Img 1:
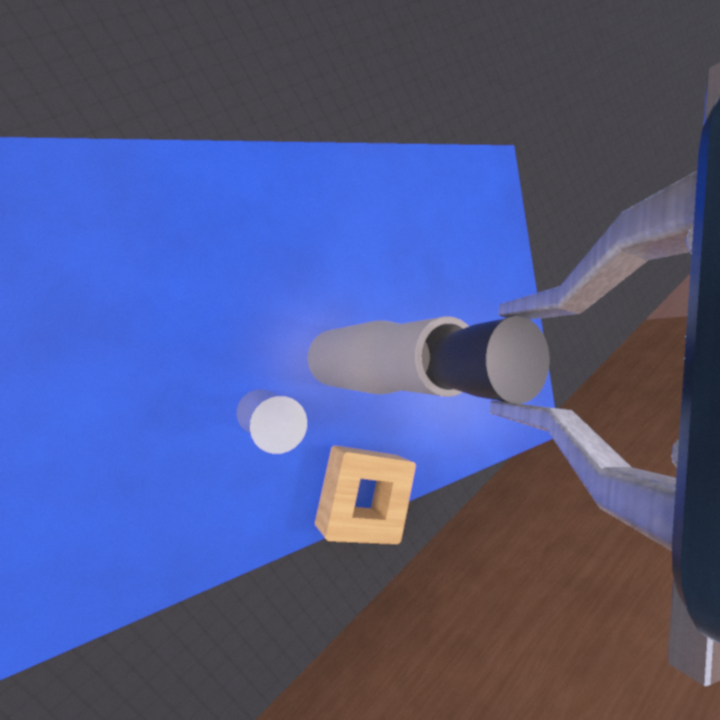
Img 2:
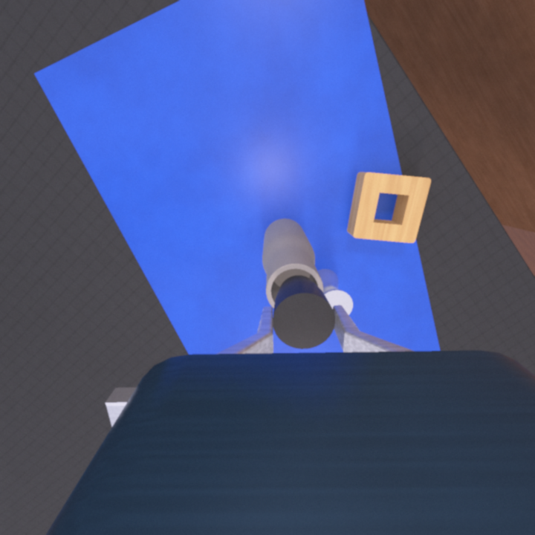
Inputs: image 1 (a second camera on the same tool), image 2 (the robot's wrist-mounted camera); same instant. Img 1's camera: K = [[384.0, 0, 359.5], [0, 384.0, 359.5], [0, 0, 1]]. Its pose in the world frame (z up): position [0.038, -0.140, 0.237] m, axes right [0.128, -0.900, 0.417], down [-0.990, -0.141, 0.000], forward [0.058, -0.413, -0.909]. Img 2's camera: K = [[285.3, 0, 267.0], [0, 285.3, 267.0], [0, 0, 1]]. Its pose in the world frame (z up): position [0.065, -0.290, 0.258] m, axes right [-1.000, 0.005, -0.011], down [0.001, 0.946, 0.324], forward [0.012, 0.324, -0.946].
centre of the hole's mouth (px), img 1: (449, 356)
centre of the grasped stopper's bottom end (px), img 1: (451, 360)
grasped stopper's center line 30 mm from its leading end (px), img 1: (516, 360)
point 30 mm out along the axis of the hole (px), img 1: (511, 355)
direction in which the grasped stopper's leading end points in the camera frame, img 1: [-0.44, 0.01, 0.90]
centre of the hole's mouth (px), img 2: (294, 291)
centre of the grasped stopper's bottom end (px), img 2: (298, 293)
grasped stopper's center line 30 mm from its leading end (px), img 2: (303, 320)
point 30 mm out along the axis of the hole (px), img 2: (300, 319)
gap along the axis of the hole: 1.8 mm
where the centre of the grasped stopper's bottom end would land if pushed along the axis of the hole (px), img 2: (297, 291)
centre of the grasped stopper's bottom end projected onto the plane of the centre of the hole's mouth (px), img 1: (448, 360)

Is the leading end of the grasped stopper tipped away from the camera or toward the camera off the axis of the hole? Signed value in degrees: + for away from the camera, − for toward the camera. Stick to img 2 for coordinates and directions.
1

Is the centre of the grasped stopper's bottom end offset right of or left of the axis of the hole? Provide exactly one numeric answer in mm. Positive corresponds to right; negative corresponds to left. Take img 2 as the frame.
1.5

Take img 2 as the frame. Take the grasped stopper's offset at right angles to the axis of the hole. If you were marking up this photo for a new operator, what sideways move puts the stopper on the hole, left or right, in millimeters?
Left, 1.5 mm

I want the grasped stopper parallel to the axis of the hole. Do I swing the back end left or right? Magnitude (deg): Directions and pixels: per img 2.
0 degrees

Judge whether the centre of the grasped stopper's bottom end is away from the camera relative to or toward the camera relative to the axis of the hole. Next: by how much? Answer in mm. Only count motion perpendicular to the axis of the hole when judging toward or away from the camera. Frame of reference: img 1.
toward, 0.5 mm

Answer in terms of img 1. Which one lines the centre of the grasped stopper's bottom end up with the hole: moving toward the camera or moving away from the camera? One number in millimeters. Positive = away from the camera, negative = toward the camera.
0.5
